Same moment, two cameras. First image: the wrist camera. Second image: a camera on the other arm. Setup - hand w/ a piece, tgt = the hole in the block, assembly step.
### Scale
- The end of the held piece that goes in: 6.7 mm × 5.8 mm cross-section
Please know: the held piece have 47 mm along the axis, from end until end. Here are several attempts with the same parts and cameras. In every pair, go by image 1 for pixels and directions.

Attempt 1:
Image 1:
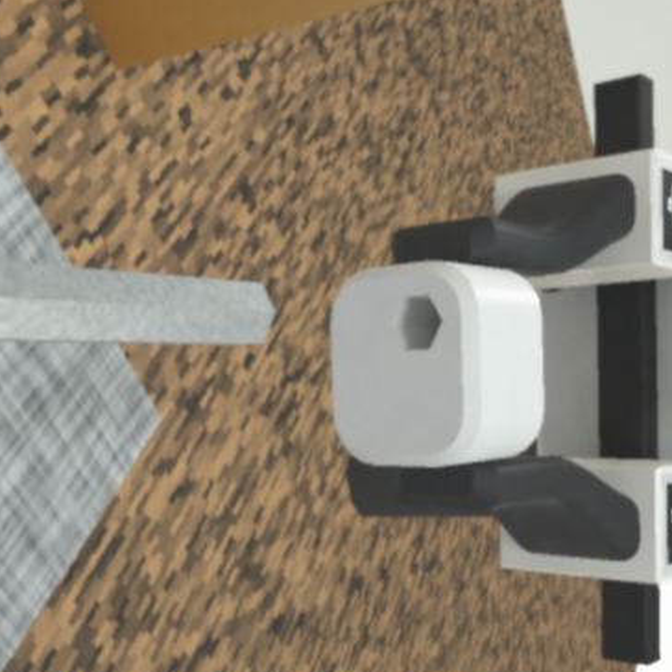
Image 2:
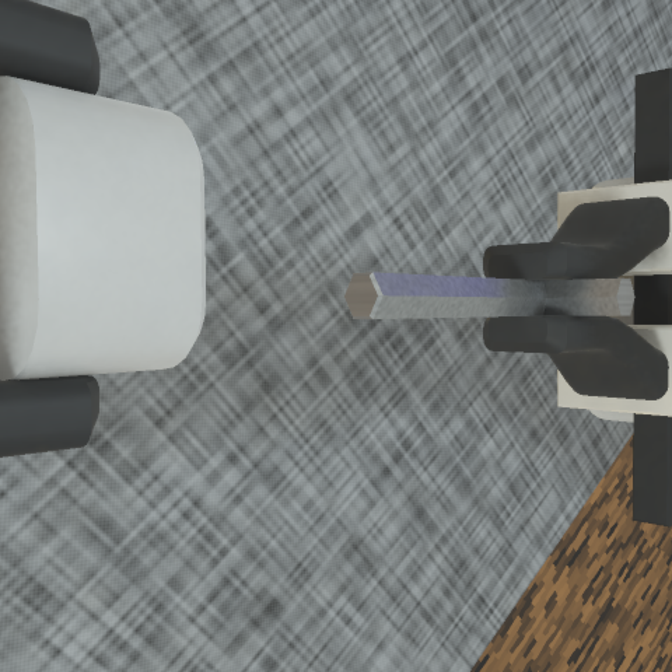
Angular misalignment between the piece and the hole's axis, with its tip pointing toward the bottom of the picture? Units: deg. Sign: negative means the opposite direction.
0

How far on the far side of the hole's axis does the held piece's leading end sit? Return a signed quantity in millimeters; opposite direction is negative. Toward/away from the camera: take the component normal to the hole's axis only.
0.0

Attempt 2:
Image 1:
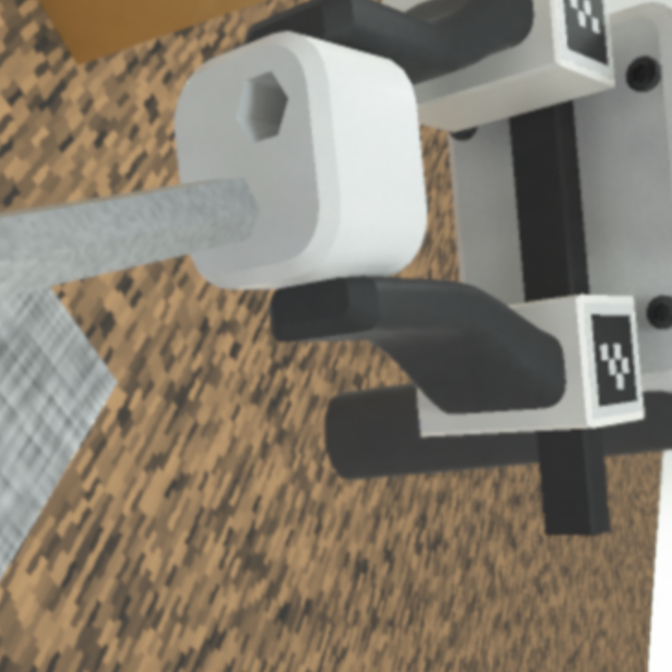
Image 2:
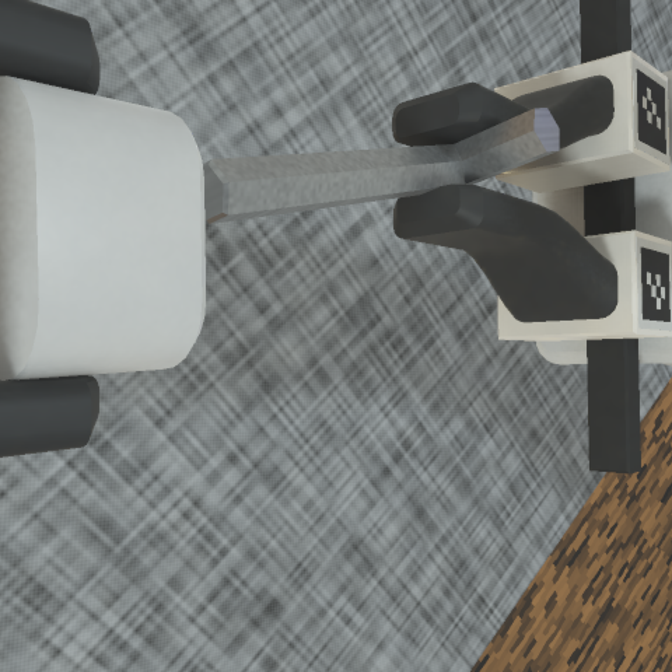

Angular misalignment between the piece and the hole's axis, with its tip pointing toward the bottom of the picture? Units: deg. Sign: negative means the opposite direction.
-10

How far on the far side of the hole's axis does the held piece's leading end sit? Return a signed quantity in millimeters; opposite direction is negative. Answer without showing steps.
-3.0

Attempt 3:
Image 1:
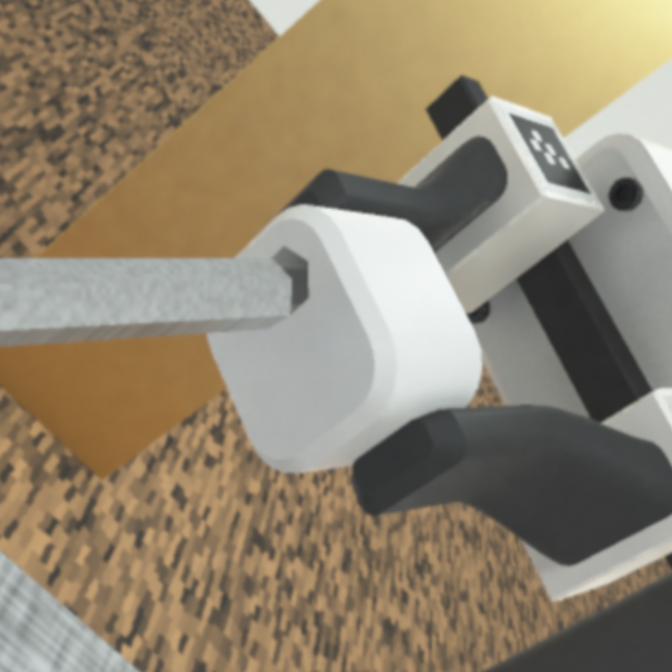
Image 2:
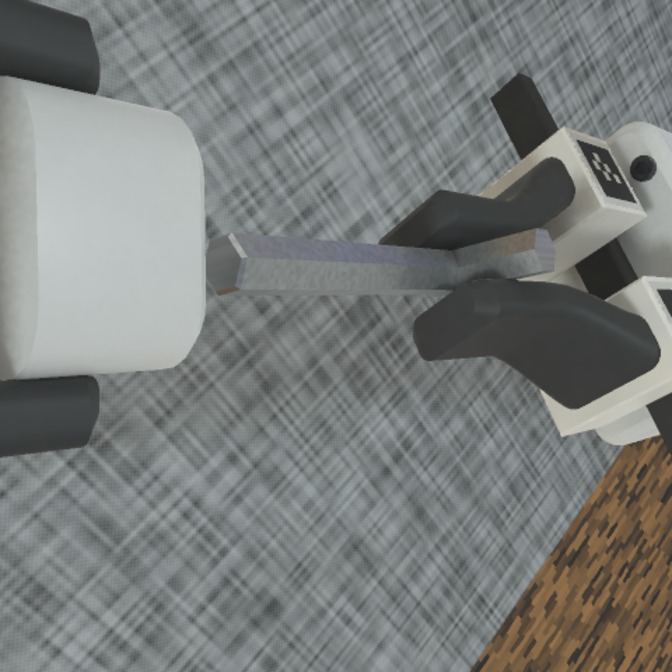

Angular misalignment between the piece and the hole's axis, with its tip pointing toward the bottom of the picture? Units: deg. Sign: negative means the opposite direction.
-4

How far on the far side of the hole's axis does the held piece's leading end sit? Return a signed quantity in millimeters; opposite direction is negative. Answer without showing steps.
-3.3

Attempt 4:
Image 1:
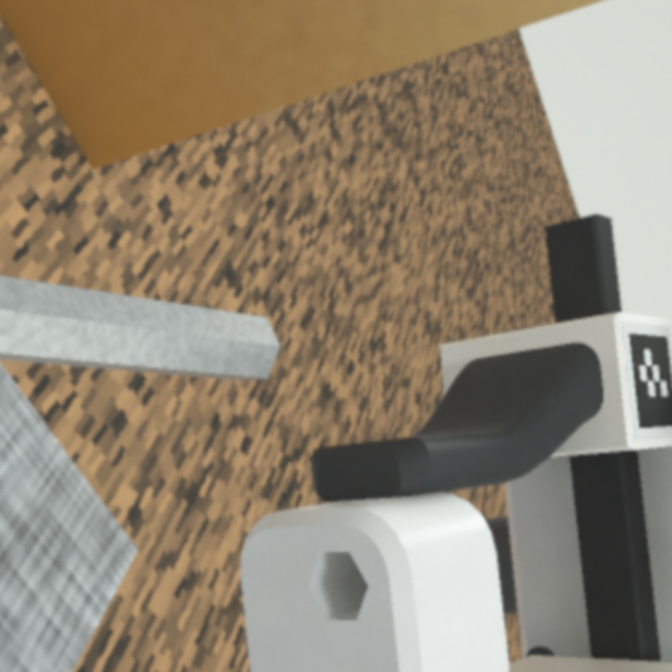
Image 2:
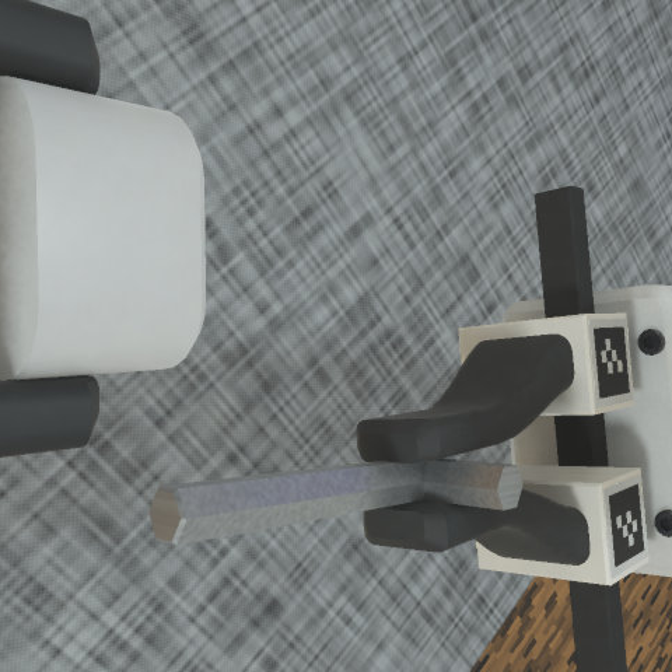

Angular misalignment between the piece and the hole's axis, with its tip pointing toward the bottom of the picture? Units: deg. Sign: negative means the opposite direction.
+5

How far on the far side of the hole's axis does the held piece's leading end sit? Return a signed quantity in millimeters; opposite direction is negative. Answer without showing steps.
+4.6

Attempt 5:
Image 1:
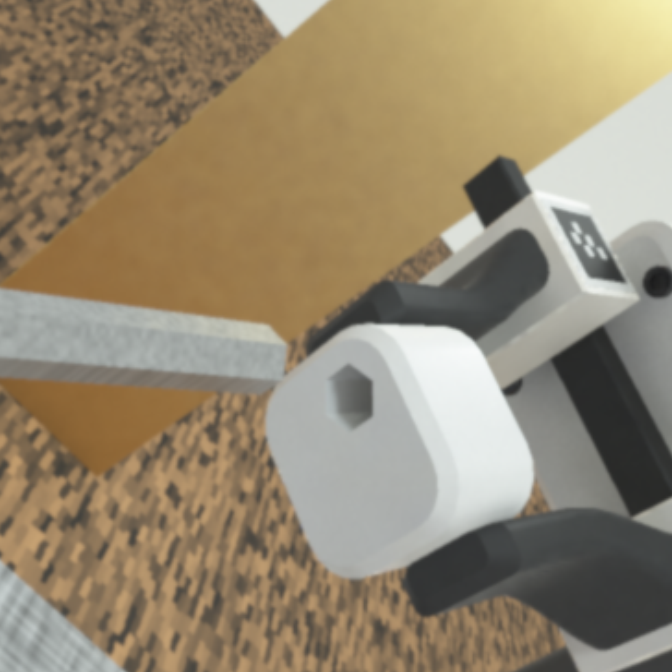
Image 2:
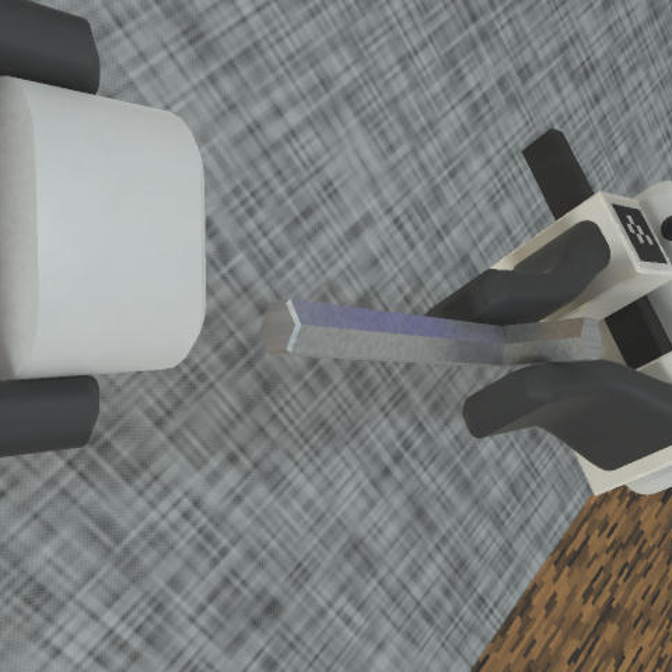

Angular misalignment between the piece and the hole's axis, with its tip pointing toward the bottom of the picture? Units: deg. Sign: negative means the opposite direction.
+5

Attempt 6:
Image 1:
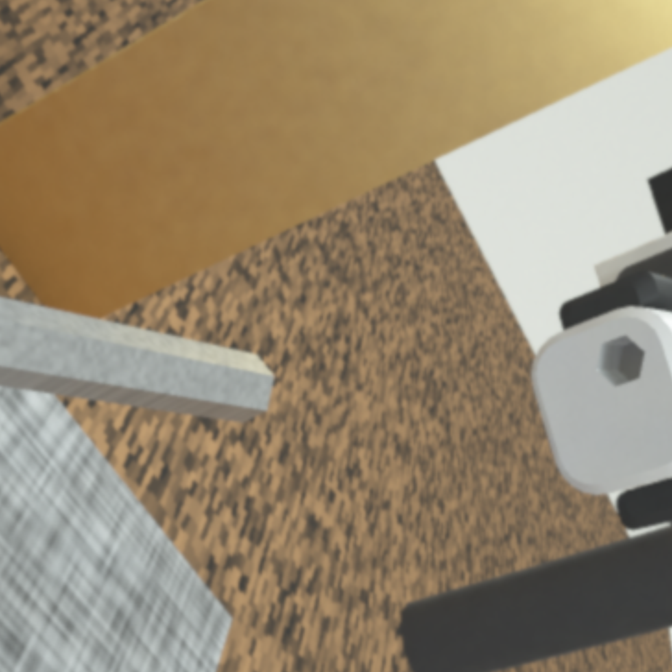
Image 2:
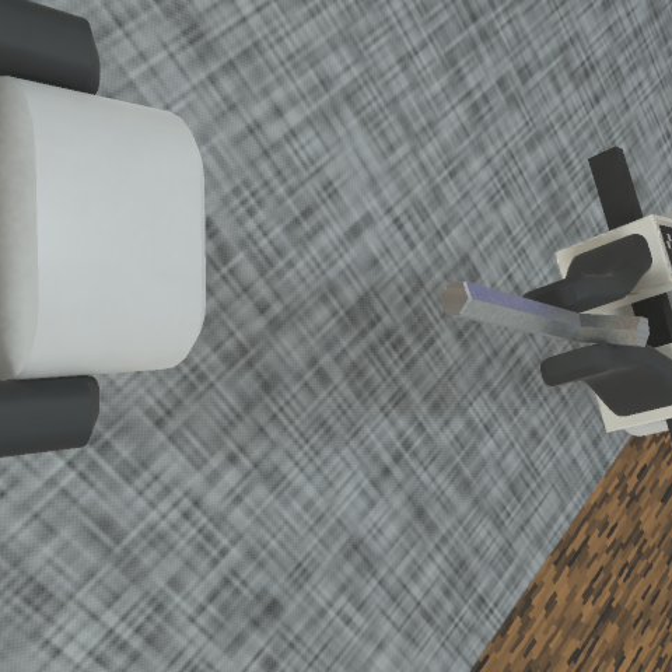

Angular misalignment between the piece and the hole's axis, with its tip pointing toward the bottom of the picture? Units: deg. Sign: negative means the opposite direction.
+7

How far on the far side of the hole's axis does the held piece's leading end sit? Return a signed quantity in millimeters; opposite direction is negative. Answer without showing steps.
+11.3
